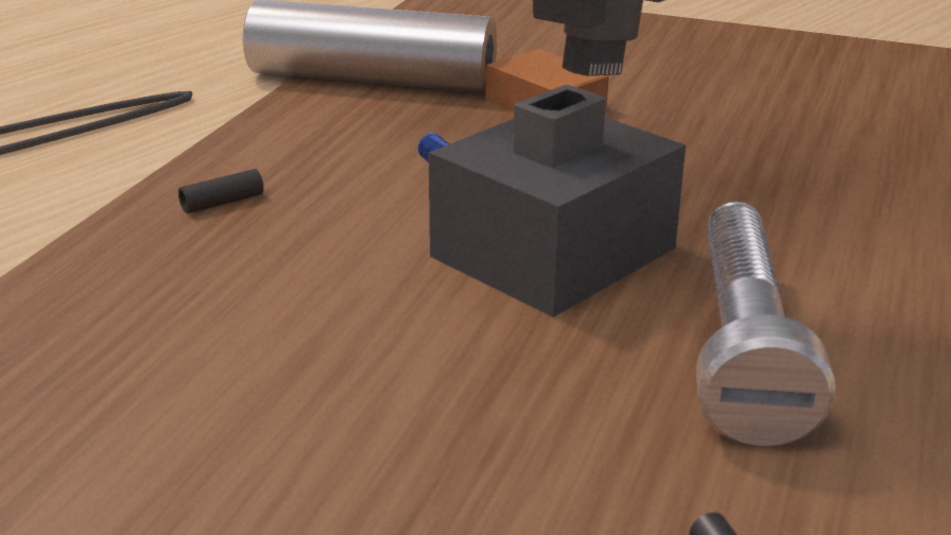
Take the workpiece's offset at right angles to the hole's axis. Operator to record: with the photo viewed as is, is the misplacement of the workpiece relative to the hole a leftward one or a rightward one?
Rightward
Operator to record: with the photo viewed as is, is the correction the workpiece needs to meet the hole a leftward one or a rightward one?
Leftward
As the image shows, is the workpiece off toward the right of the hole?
Yes
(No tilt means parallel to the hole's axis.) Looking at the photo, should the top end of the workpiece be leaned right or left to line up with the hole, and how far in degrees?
Left, 5°
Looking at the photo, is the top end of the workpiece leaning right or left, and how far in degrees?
Right, 5°
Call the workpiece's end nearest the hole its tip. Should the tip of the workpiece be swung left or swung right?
It should be swung right.
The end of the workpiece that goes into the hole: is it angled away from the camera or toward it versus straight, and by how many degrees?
Toward the camera, 6°
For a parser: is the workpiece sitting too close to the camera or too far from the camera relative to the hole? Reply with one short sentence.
It is too close to the camera.
